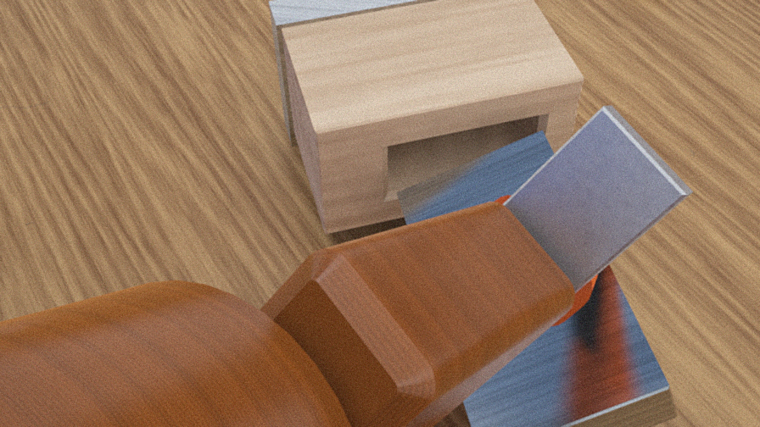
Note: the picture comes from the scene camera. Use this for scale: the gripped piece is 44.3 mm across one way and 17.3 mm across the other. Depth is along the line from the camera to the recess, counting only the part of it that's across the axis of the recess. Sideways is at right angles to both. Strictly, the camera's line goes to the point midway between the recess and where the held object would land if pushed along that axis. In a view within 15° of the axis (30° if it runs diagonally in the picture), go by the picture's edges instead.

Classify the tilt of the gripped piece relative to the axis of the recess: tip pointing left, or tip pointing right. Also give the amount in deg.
Right, 2°
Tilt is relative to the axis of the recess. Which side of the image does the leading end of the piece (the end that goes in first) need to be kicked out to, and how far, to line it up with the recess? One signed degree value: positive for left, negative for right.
2°
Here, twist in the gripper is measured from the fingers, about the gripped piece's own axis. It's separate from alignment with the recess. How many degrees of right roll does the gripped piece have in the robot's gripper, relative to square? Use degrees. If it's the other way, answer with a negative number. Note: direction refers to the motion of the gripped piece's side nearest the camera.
30
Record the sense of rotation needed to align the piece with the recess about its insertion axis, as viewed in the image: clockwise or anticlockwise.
clockwise
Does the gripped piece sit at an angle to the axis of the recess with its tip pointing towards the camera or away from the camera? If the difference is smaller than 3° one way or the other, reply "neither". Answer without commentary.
neither
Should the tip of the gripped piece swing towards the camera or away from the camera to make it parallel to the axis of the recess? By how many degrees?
Towards, 1°
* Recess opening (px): (464, 158)
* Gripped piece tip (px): (476, 178)
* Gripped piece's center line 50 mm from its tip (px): (533, 319)
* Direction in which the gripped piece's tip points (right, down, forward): [-0.22, -0.74, 0.64]
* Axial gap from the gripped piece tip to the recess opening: 9.2 mm
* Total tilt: 3°
